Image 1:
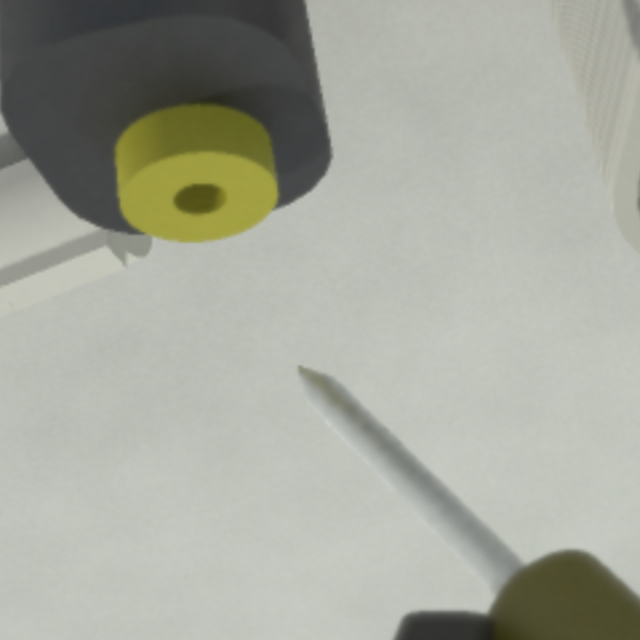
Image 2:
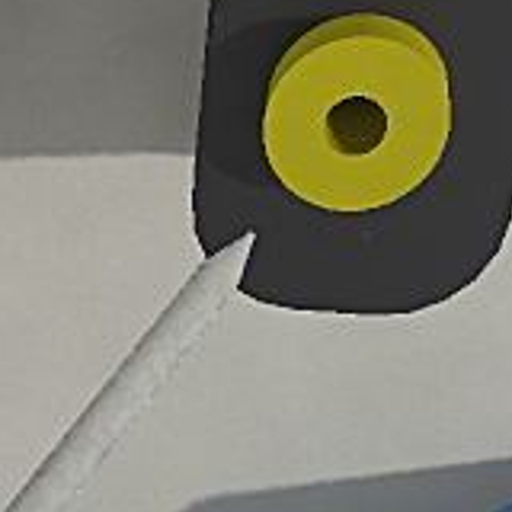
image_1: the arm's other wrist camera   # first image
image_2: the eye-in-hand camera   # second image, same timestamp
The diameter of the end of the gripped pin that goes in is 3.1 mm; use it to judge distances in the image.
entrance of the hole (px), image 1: x=200, y=199
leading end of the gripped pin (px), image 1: x=299, y=368
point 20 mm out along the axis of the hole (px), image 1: x=223, y=385
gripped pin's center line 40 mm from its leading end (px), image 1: x=550, y=619
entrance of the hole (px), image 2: x=355, y=126
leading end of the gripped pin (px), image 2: x=252, y=234
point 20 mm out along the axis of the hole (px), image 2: x=351, y=227
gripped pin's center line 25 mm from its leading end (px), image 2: x=55, y=483
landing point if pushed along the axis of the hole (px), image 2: x=266, y=130
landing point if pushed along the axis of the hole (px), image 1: x=270, y=177
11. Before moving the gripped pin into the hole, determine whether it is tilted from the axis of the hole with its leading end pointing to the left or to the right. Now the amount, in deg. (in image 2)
right, 26.0°
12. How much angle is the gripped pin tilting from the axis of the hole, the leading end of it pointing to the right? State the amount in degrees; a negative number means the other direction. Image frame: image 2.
26.0
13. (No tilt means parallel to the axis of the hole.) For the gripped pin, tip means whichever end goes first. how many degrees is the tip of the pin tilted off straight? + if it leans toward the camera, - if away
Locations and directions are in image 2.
+23.9°
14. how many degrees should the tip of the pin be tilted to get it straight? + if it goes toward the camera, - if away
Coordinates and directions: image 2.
-23.9°
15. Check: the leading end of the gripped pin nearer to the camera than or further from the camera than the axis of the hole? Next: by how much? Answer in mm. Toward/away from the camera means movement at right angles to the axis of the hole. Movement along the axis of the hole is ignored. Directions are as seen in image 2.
0 mm
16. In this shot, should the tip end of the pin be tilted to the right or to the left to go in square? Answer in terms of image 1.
It should be tilted to the right.
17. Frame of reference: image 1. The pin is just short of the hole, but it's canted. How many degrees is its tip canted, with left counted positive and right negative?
+19.3°
